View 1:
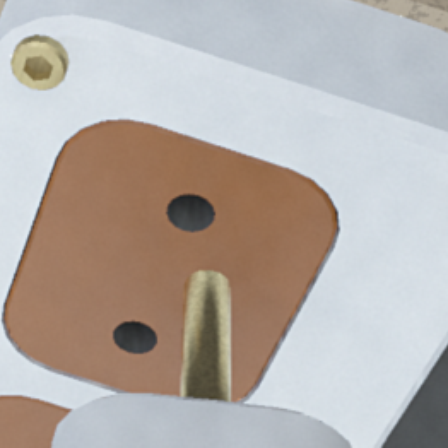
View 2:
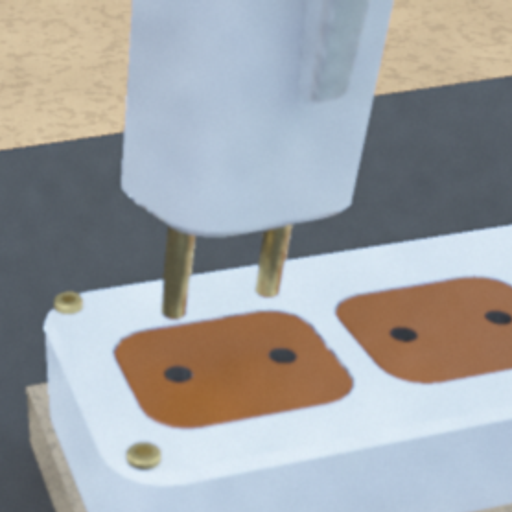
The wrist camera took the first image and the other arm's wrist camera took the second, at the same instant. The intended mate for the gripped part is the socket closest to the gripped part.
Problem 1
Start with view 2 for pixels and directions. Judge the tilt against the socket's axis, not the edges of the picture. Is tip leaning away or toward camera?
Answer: toward
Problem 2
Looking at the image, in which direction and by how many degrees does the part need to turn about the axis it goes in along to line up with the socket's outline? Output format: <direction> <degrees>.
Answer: clockwise 13
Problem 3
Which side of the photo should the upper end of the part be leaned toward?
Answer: The left.
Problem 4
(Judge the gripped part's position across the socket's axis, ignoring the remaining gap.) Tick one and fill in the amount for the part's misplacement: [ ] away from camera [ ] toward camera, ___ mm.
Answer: Away from camera, 3.5 mm
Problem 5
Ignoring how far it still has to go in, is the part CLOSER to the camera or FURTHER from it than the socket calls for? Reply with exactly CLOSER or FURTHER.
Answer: FURTHER
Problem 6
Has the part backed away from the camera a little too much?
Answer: Yes
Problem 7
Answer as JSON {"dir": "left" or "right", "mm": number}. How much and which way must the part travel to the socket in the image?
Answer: {"dir": "right", "mm": 2.7}
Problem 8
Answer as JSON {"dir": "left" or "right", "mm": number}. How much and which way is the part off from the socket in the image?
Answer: {"dir": "left", "mm": 2.7}
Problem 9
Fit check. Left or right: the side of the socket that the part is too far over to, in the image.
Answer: Left
